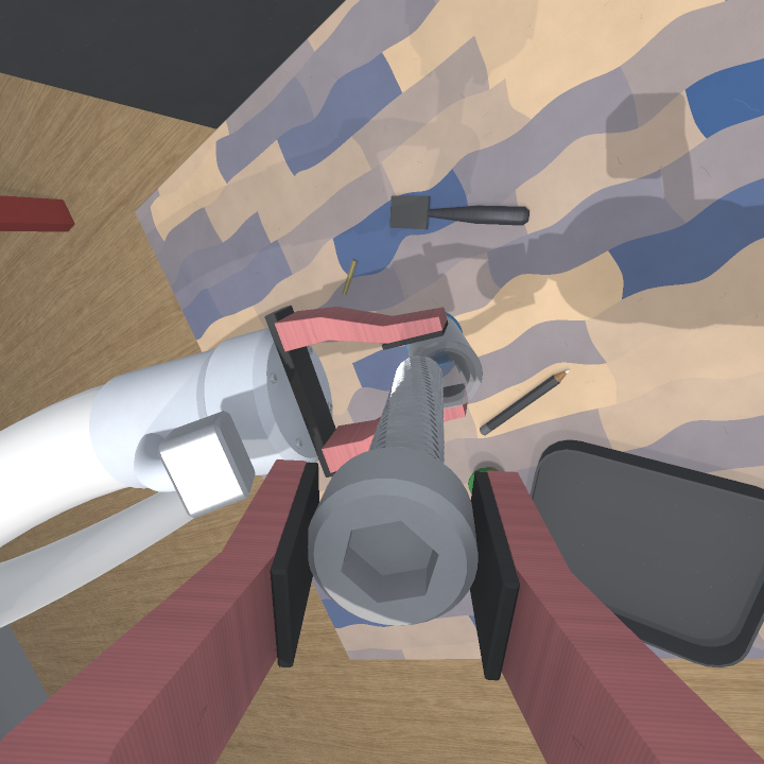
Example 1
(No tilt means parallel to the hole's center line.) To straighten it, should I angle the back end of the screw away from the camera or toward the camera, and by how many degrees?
Away from the camera, 1.9 degrees
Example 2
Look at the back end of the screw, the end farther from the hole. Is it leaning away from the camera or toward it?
Toward it
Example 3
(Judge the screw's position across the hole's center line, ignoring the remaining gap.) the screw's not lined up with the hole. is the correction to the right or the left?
to the right
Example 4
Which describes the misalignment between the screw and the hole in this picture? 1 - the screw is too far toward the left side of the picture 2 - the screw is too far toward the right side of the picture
1
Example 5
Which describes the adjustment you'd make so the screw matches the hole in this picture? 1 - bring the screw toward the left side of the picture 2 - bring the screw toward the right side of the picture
2
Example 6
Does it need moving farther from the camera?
Yes.
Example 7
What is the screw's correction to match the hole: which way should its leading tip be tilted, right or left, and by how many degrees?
Left, 4.8 degrees
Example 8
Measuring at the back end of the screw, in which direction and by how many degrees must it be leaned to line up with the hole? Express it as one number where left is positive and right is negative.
-4.8°
